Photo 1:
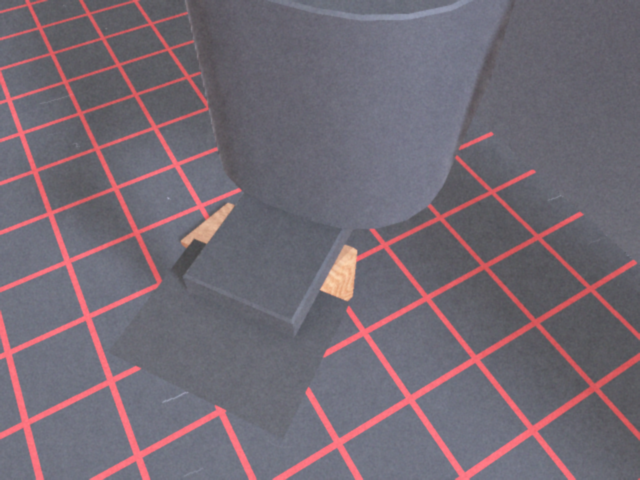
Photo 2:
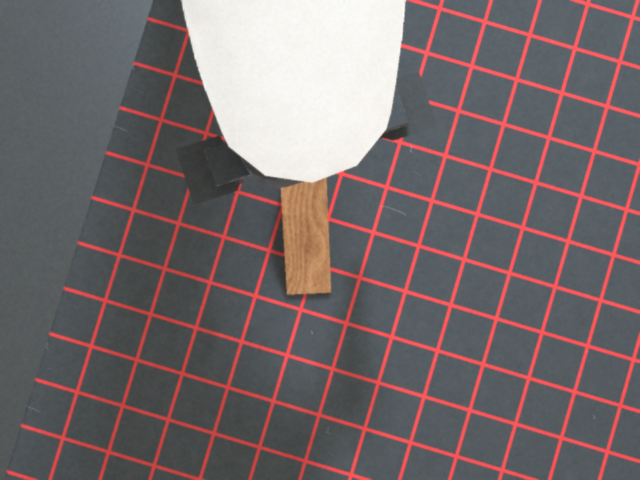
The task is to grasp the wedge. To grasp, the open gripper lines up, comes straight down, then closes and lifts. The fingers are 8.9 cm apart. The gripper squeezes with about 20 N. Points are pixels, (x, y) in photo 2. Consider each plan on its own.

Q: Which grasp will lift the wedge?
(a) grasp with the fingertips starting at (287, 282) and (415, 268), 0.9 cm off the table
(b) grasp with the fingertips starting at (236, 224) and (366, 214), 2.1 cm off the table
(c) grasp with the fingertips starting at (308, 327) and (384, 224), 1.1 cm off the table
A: (b)

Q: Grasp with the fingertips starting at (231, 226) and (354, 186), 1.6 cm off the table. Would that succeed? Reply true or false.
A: true

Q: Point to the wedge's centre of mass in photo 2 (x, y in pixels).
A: (305, 219)

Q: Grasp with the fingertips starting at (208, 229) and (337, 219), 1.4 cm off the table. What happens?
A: It's held firmly, and lifts cleanly.

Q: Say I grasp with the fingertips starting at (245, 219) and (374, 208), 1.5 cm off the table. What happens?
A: It's held firmly, and lifts cleanly.

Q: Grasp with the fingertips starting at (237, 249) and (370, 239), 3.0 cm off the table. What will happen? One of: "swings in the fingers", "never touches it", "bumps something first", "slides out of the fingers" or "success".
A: never touches it

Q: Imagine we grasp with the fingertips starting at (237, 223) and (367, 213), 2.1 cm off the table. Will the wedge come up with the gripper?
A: Yes

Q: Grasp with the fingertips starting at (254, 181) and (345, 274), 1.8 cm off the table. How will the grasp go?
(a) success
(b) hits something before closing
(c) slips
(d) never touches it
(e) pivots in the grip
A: c

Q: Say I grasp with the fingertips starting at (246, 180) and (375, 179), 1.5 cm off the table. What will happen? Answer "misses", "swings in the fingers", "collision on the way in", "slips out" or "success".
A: success
